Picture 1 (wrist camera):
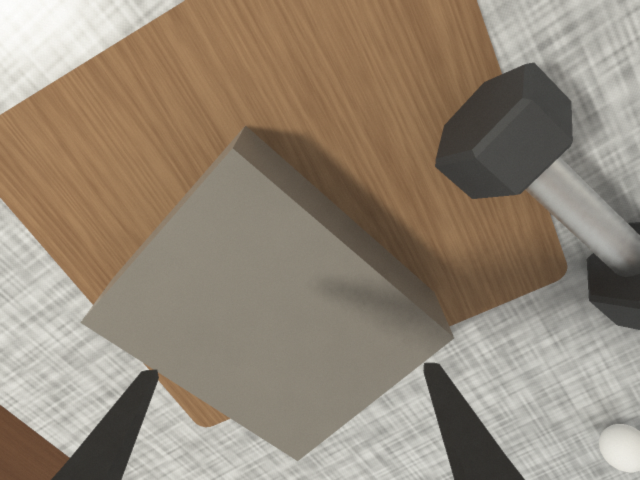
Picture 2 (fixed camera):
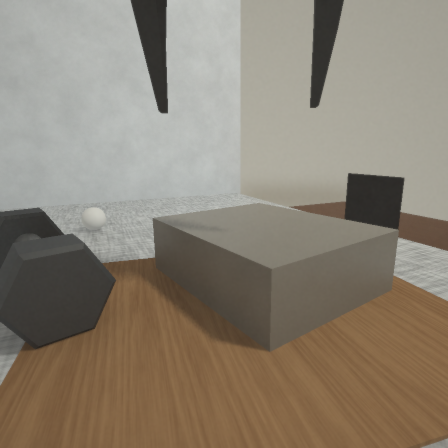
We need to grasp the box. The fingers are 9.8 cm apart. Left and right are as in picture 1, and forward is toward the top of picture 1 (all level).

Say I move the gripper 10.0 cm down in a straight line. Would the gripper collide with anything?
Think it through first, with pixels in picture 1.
Path of the gripper's tip: (291, 370) to (297, 249)
Height above the table: 14.0 cm to 4.0 cm
After 9.0 cm, a finger hits the box at (205, 263).
Answer: Yes
